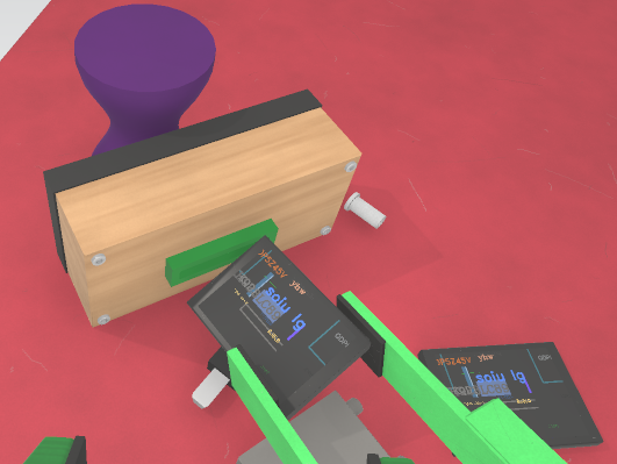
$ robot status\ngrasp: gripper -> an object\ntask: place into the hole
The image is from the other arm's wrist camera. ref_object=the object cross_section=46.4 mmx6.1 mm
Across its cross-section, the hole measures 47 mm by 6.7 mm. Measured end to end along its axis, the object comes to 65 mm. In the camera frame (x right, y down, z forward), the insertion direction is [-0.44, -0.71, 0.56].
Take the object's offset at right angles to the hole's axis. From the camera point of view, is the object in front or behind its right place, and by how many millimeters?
In front, 3.0 mm
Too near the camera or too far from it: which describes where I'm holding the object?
Too near the camera.
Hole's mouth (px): (225, 257)
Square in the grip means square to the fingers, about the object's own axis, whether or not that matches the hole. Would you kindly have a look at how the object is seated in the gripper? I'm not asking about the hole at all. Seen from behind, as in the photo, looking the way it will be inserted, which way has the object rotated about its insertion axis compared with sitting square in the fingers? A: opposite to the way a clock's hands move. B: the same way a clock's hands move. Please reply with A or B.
A
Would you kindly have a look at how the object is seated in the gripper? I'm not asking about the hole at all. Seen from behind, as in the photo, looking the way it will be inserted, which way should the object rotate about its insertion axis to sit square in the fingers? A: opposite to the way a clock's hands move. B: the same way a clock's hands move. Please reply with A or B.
B
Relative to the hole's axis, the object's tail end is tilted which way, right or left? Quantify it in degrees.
8.8° right
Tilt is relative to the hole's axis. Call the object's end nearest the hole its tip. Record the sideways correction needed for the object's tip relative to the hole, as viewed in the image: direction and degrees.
Right, 8.8°
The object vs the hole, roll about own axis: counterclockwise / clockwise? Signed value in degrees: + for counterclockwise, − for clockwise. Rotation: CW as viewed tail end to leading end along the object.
23.9
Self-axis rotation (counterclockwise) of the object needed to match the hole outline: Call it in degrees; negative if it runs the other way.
-23.9
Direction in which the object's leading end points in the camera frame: [-0.56, -0.61, 0.57]
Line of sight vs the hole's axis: 63.6°
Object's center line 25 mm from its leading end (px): (263, 310)
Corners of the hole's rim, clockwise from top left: (179, 271), (270, 236), (267, 244), (179, 279)
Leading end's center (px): (227, 270)
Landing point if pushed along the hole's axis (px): (219, 257)
